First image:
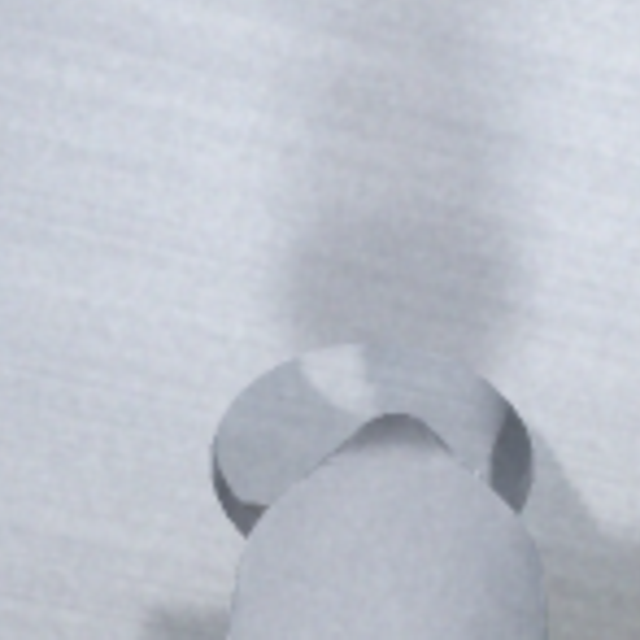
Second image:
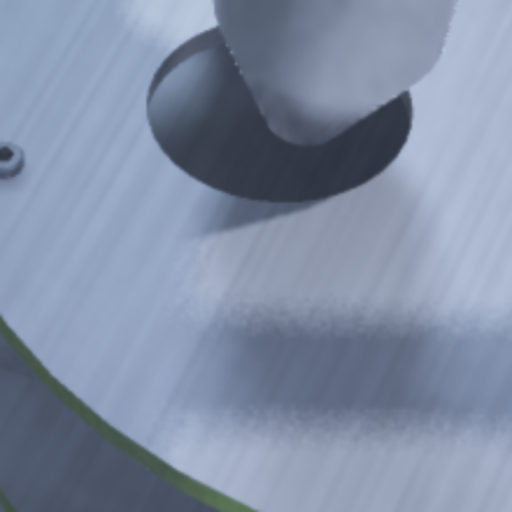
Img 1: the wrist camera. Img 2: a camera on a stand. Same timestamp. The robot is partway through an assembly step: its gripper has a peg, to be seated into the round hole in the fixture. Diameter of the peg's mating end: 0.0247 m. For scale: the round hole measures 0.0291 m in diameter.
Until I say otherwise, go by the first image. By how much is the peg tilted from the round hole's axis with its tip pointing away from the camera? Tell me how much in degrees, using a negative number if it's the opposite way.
8
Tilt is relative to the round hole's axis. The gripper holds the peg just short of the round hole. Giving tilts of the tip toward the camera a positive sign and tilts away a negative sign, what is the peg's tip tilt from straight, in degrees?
-8°
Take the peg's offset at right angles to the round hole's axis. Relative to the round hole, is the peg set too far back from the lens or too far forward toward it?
Too far forward toward the lens, 2.7 mm.
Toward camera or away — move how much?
2.7 mm away from the camera.
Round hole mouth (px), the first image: (372, 468)
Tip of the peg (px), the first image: (396, 453)
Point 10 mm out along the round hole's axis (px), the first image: (367, 569)
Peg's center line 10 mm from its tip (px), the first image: (392, 542)
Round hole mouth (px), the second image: (279, 107)
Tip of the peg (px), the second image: (302, 118)
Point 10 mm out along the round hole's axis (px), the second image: (284, 38)
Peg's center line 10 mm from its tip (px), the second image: (320, 50)
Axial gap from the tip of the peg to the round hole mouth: 0.7 mm
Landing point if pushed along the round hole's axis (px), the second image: (301, 122)
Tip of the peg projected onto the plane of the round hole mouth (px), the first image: (396, 446)
